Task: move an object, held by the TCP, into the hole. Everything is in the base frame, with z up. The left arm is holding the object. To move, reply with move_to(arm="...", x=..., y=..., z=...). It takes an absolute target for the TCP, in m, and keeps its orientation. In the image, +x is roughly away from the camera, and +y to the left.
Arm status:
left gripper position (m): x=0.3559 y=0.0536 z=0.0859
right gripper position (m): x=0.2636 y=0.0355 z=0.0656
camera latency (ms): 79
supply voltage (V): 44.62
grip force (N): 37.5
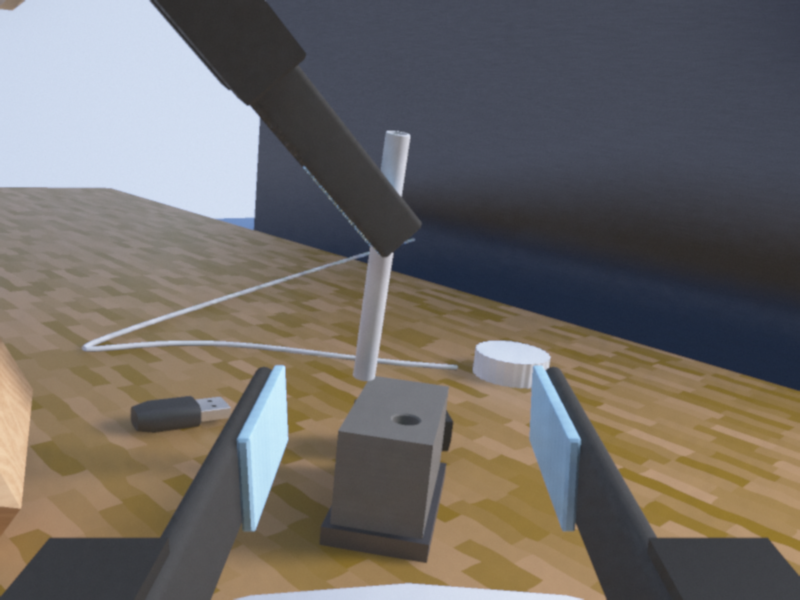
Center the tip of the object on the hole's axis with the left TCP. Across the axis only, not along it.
move_to(arm="left", x=0.3247, y=0.0350, z=0.0859)

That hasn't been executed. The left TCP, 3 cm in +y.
move_to(arm="left", x=0.3559, y=0.0836, z=0.0859)
